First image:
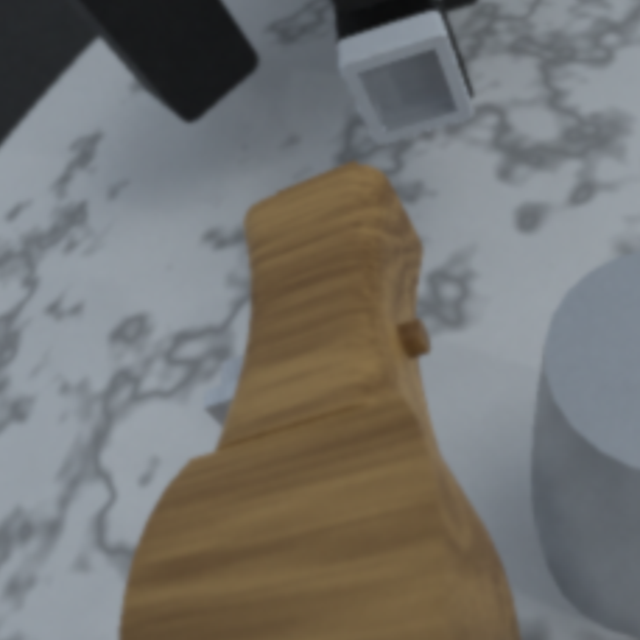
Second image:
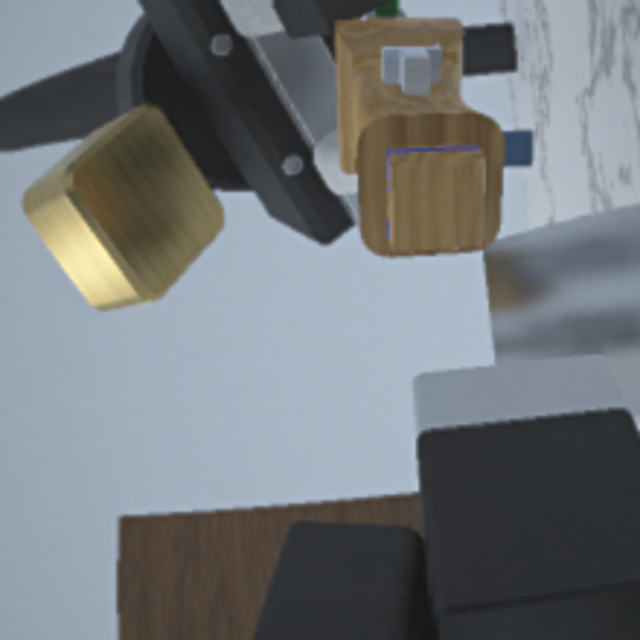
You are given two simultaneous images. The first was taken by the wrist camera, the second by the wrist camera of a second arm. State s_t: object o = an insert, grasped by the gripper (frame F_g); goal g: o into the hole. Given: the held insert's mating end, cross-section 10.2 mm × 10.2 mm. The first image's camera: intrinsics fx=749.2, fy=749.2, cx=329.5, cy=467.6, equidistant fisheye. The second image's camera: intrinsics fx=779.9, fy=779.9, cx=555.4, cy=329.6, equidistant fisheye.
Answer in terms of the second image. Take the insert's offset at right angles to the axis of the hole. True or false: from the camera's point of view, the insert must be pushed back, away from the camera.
True
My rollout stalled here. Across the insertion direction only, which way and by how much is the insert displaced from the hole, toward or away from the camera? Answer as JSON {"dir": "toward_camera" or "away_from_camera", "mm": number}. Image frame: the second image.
{"dir": "toward_camera", "mm": 11.2}
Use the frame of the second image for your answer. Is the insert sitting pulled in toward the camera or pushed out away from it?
Pulled in toward the camera, 11.2 mm.
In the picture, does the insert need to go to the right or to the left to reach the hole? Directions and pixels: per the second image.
It needs to go to the right.
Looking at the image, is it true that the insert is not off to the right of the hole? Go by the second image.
Yes
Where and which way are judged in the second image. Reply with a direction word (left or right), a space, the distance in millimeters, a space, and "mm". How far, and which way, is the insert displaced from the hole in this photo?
left 2.8 mm
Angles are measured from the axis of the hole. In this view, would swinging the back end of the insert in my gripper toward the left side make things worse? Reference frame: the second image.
Yes
